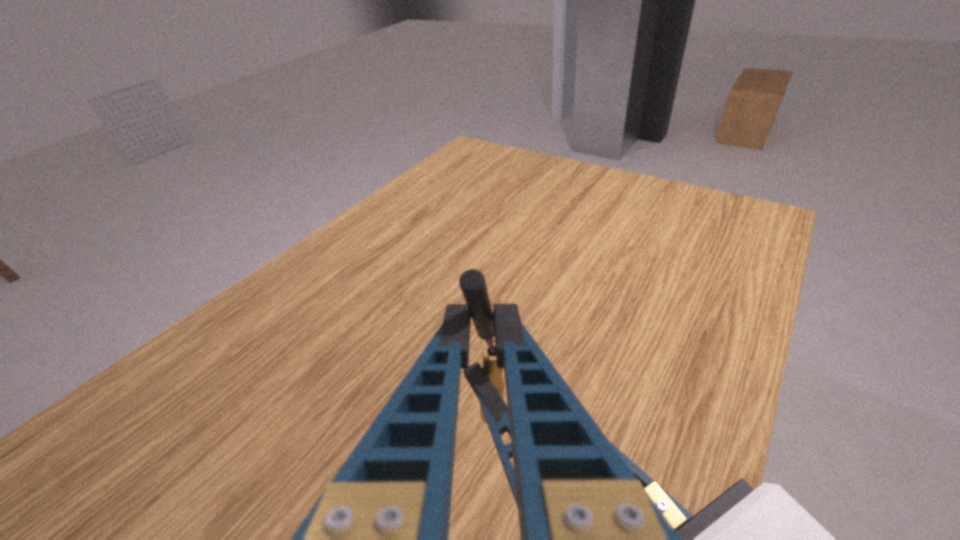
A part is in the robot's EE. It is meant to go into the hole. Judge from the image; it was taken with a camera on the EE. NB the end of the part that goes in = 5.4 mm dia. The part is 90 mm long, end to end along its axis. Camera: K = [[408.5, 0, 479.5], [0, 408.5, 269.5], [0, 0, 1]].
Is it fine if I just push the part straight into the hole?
Not yet. Tilt the part's rear end 5° to the right and 13° away from the viewer, pivoting on its tip. Shift the part 1 mm away from the viewer. Then slide it straight in.

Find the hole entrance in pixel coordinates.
[493, 351]

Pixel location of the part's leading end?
[492, 352]

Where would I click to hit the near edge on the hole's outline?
[492, 356]

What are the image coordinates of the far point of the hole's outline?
[493, 345]

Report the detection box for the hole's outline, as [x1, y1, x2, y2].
[487, 345, 499, 356]

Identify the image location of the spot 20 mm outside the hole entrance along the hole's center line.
[493, 331]

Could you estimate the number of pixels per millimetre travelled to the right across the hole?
1.9

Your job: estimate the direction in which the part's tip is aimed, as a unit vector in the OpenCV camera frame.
[0.10, 0.44, 0.89]

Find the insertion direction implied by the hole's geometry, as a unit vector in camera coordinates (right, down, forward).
[0.01, 0.64, 0.77]

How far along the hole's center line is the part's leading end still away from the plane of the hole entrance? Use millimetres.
0 mm

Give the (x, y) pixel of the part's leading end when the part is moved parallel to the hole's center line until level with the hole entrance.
[492, 352]
